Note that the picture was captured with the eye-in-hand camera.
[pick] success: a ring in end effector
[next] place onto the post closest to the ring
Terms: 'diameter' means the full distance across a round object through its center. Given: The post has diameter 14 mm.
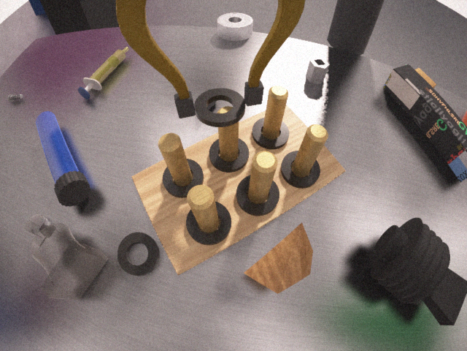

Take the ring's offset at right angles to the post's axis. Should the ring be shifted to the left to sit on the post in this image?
No
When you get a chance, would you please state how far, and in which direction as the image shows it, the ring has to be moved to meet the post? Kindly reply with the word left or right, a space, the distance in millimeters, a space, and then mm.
right 5 mm
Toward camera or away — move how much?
2 mm toward the camera.
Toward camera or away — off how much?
2 mm away from the camera.
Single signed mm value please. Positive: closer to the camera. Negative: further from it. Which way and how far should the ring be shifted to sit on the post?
2
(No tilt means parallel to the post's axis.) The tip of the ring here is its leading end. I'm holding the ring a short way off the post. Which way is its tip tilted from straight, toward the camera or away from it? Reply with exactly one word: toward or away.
toward
